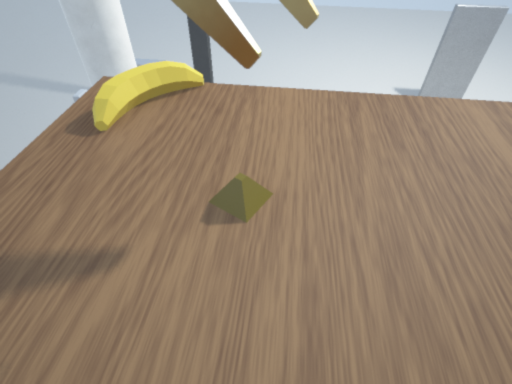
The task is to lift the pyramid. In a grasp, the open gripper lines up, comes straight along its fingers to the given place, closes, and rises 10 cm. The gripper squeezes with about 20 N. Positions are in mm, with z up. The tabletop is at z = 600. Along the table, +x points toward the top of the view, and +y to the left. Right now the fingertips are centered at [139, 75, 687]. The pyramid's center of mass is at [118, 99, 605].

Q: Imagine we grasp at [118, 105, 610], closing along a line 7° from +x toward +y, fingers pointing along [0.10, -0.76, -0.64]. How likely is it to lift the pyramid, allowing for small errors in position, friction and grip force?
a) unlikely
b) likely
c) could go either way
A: a
